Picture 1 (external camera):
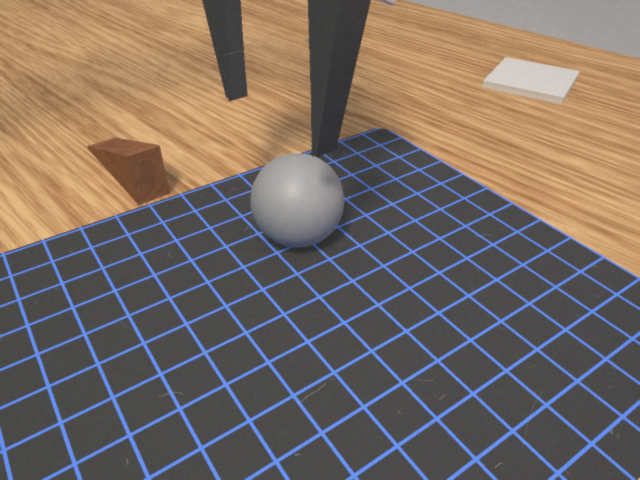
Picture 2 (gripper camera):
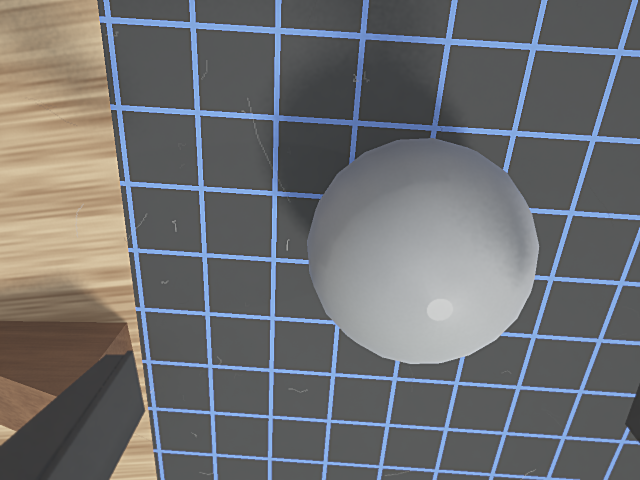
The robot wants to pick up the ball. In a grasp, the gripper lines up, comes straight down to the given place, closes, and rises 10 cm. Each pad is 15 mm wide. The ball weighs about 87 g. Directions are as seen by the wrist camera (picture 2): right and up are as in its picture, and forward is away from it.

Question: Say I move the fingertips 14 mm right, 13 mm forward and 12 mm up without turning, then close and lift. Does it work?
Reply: No
